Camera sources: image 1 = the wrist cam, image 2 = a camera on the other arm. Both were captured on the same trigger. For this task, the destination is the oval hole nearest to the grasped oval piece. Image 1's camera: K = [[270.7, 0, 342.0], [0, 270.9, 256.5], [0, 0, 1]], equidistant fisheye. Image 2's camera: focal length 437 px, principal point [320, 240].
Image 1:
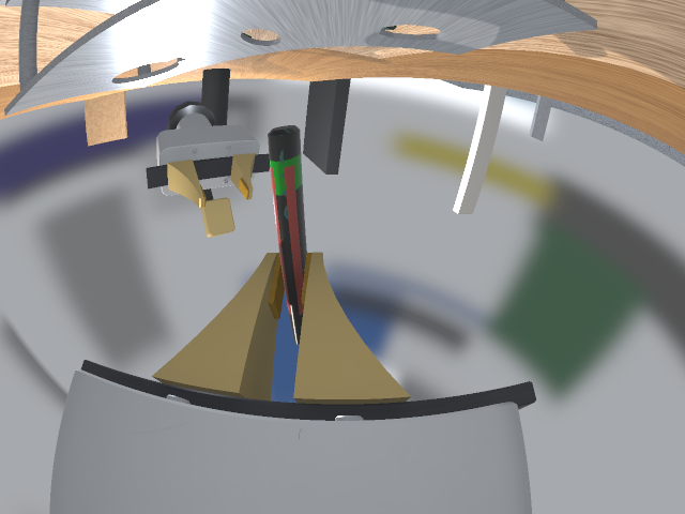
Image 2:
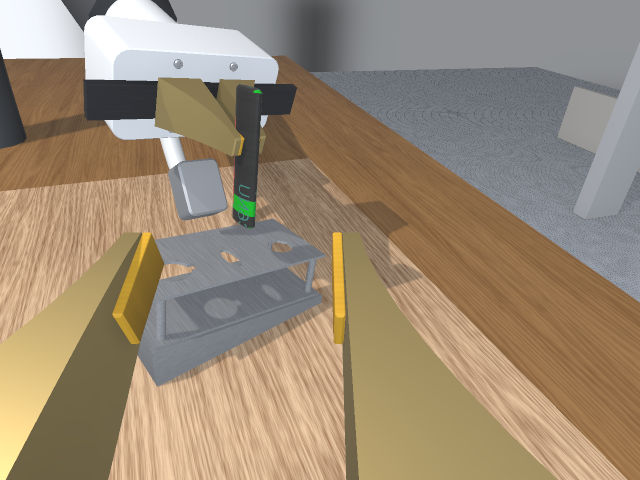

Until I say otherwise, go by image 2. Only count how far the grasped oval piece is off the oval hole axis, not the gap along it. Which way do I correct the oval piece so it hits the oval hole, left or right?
left
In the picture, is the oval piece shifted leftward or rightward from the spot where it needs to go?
It's shifted rightward.
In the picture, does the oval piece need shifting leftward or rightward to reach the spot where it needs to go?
It needs shifting leftward.
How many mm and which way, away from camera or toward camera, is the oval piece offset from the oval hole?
2.6 mm toward the camera.
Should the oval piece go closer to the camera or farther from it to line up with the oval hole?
Farther
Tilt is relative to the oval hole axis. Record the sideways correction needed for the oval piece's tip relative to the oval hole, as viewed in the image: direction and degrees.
Left, 3°
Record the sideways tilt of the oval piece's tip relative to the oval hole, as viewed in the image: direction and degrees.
Right, 3°
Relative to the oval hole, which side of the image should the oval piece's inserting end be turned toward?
Left
